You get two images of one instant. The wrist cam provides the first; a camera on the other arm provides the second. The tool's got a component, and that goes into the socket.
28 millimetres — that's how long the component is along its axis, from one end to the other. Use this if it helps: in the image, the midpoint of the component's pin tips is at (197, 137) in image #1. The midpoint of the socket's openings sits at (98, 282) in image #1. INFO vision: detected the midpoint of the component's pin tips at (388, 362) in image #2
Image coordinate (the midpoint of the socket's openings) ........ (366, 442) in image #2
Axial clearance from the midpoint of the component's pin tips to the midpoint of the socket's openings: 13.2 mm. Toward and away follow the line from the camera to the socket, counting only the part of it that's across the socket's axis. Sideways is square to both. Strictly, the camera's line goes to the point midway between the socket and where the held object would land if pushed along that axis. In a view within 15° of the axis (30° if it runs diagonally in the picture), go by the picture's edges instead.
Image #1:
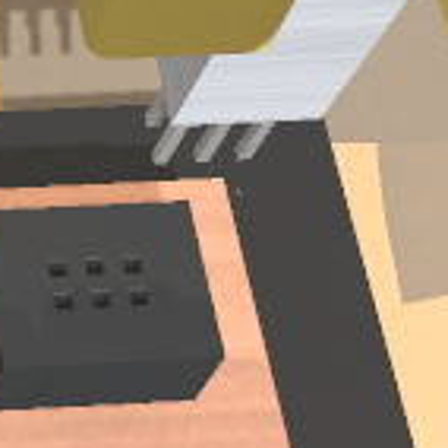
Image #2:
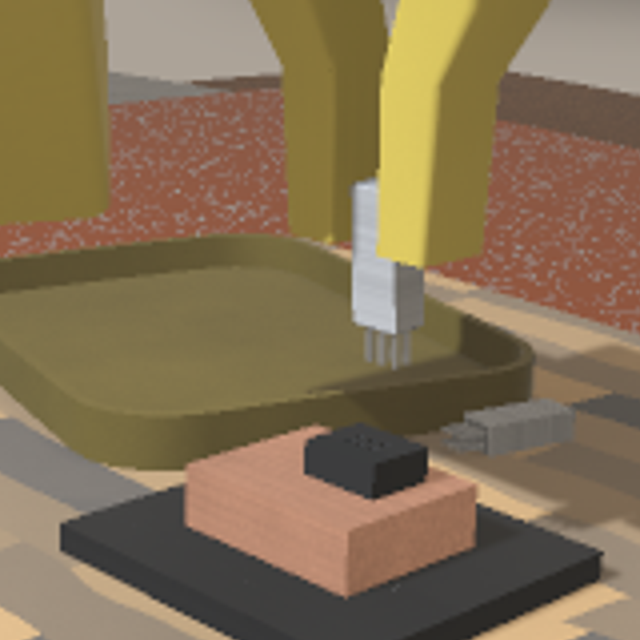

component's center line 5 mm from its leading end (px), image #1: (228, 88)
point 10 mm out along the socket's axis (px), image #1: (145, 192)
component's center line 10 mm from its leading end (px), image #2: (387, 299)
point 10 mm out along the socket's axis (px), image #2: (368, 380)
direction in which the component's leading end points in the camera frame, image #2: [0.04, 0.86, 0.51]
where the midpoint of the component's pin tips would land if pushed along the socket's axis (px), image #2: (384, 444)
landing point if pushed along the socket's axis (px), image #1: (129, 260)
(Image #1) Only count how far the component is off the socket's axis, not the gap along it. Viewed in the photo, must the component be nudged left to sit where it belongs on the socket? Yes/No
Yes
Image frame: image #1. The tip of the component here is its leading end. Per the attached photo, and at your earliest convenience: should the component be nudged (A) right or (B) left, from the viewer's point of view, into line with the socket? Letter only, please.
B
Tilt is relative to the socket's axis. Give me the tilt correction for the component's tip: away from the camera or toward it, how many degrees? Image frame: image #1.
Toward the camera, 3°
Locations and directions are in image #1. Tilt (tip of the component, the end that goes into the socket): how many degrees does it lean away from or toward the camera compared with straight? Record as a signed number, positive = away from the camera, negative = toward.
3°
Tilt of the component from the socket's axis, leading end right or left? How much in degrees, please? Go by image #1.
2 degrees left
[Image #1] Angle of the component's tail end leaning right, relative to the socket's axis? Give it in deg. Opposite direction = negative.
2
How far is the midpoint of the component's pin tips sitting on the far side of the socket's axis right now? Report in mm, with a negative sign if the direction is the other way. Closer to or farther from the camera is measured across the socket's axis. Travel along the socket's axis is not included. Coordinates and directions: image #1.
2.6
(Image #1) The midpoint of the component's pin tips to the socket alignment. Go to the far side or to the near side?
near side
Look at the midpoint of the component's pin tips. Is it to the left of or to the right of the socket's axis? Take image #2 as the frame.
right
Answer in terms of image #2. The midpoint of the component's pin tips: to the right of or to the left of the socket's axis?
right
